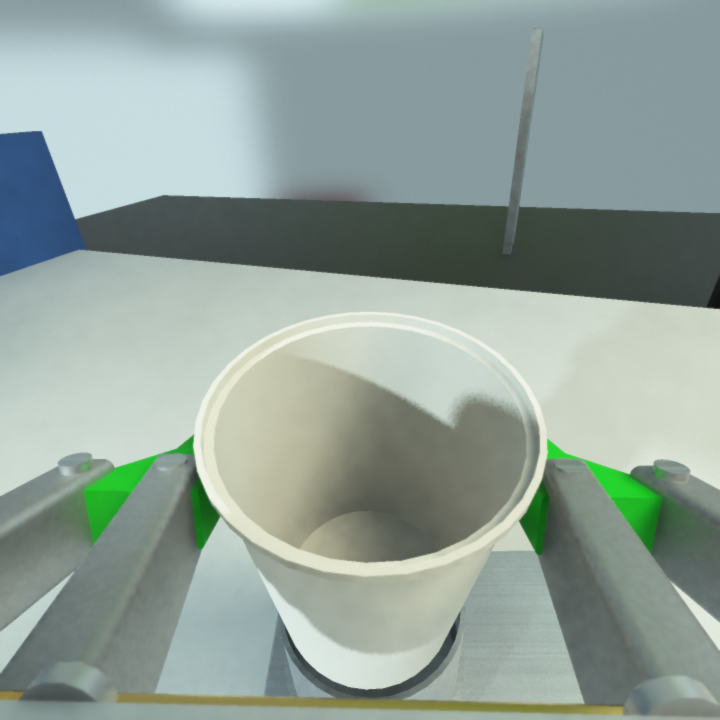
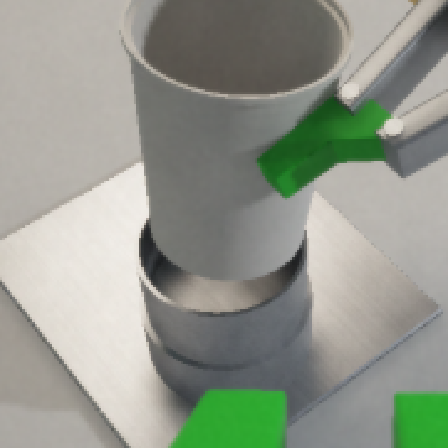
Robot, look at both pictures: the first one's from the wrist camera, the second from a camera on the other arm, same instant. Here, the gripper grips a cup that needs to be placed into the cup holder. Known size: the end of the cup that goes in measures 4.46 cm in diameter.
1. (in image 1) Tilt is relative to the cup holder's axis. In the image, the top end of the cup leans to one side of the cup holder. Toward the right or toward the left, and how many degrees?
Toward the right, 2°
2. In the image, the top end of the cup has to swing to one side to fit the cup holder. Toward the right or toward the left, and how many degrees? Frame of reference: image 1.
Toward the left, 2°
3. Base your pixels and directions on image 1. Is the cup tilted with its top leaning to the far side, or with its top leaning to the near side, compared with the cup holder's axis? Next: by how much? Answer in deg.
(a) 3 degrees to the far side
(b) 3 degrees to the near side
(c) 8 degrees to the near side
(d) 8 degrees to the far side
c
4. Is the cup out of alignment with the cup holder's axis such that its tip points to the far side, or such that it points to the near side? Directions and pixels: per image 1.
far side
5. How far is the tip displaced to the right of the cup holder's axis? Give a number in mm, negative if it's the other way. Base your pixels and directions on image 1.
-1
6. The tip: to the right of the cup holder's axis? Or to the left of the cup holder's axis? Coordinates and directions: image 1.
left
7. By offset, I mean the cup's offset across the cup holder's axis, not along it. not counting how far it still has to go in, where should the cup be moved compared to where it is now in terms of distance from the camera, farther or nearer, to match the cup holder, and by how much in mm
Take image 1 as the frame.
farther, 3 mm
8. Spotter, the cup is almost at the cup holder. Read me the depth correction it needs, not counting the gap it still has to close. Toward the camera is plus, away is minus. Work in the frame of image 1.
-3 mm
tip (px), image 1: (367, 585)
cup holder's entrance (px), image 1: (370, 593)
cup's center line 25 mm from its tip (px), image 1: (368, 537)
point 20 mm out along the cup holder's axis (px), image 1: (368, 548)
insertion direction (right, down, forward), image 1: [0.04, 0.85, 0.52]
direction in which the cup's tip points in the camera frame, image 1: [0.01, 0.77, 0.63]
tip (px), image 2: (228, 222)
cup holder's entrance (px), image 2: (221, 242)
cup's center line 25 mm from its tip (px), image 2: (231, 158)
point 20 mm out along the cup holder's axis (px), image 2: (217, 200)
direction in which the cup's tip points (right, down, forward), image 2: [-0.11, 0.66, 0.74]
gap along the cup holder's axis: 8 mm
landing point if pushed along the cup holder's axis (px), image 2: (229, 239)
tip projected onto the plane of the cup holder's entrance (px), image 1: (368, 603)
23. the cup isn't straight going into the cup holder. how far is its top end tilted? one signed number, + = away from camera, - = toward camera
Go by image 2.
+6°
